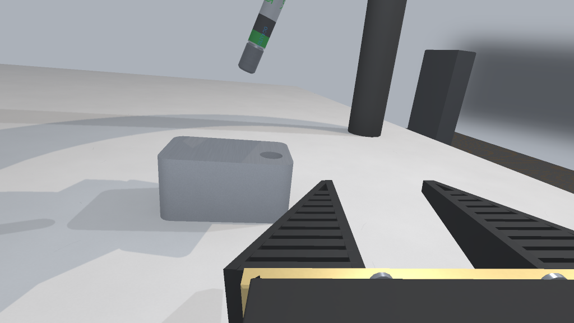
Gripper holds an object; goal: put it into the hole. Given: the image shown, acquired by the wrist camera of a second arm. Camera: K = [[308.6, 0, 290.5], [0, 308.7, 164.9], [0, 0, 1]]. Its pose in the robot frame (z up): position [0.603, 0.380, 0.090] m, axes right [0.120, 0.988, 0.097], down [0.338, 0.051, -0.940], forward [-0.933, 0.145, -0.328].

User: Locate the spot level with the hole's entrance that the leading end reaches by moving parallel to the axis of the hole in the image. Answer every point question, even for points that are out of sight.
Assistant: (241, 152)
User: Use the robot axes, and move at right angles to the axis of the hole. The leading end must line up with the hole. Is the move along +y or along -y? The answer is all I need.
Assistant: +y
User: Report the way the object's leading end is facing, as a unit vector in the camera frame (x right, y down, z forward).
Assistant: [-0.44, 0.84, 0.32]
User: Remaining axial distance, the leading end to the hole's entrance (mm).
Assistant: 45.5 mm
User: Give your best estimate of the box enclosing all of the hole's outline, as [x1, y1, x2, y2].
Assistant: [259, 151, 282, 158]
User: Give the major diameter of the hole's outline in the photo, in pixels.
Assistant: 23 px
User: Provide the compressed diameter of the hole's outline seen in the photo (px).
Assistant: 7 px
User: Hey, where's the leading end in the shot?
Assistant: (245, 70)
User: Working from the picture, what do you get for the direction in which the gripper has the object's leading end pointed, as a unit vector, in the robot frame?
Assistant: [-0.07, -0.34, -0.94]
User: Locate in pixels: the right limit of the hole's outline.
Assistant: (282, 155)
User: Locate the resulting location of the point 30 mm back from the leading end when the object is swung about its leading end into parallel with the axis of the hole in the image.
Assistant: (248, 7)
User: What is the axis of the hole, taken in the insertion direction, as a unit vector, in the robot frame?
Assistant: [0.00, 0.00, -1.00]
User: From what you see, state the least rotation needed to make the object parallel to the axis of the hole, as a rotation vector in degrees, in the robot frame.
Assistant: [20, -4, 0]
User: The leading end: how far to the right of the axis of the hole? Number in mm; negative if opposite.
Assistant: -17.0
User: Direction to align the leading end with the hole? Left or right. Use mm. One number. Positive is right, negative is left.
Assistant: 17.0
